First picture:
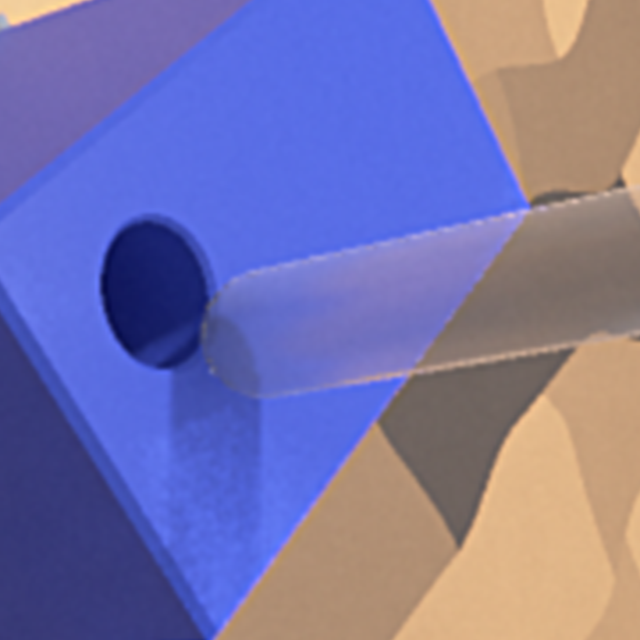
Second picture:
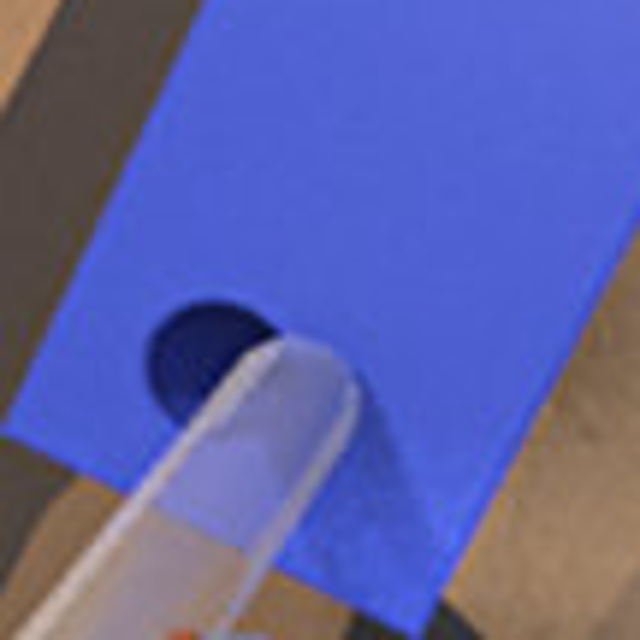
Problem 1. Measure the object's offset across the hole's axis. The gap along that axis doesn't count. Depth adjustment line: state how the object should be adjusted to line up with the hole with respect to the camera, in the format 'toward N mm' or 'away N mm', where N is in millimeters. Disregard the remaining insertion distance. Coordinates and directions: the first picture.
toward 4 mm
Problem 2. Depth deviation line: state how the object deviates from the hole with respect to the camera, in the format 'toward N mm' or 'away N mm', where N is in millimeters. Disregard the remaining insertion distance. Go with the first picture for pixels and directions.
away 4 mm
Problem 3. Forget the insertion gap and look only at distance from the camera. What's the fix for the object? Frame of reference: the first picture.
Move it toward the camera.
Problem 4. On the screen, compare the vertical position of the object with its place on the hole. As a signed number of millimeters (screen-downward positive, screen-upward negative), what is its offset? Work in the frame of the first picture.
+4 mm
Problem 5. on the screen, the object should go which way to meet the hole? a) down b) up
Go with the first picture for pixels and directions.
b
